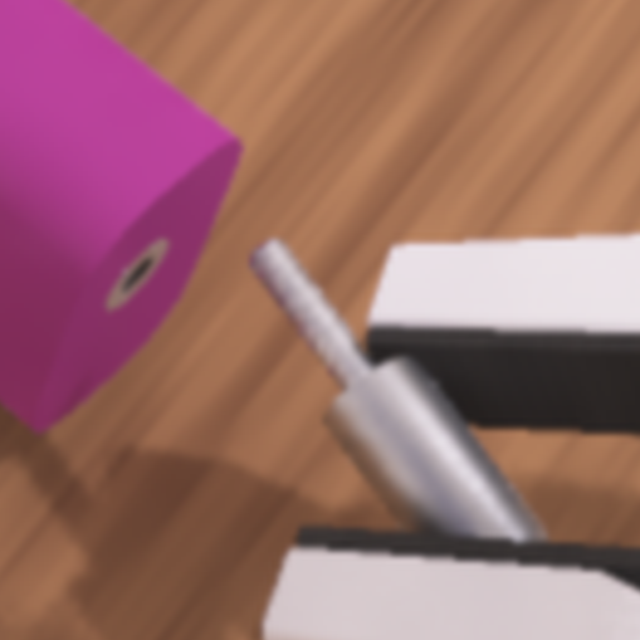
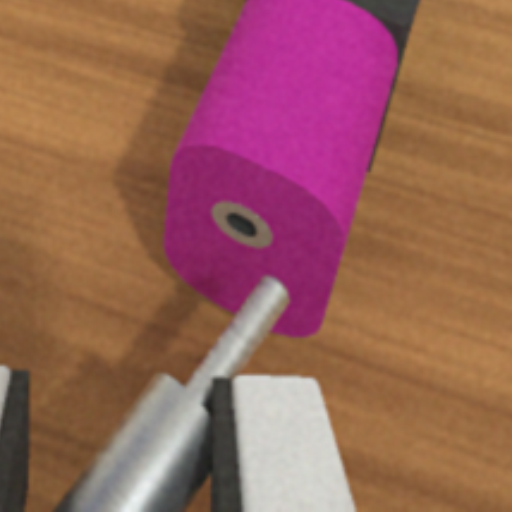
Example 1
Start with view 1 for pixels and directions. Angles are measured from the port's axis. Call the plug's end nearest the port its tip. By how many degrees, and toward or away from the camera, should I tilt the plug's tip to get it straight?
8 degrees, toward the camera.

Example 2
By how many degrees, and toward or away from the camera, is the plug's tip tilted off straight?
8 degrees, away from the camera.

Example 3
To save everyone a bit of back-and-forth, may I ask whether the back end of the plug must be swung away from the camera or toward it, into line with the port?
Away

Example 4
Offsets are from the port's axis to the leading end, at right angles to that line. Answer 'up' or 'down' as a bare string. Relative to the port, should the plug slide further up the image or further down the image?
down

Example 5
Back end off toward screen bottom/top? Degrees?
Toward screen bottom, 13°

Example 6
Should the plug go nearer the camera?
No

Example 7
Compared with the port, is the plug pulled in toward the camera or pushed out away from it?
Pulled in

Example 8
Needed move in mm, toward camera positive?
-0.9 mm
